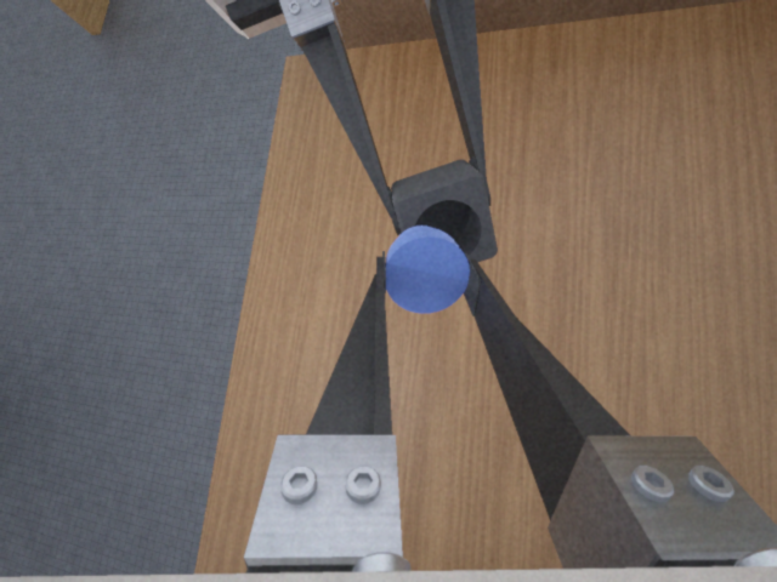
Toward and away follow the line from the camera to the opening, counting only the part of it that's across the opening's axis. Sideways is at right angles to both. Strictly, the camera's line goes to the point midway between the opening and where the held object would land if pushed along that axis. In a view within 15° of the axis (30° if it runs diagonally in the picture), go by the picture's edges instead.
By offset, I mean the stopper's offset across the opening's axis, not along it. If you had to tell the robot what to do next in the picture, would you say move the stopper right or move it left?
I'd say move it right.
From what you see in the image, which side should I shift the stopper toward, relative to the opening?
The right
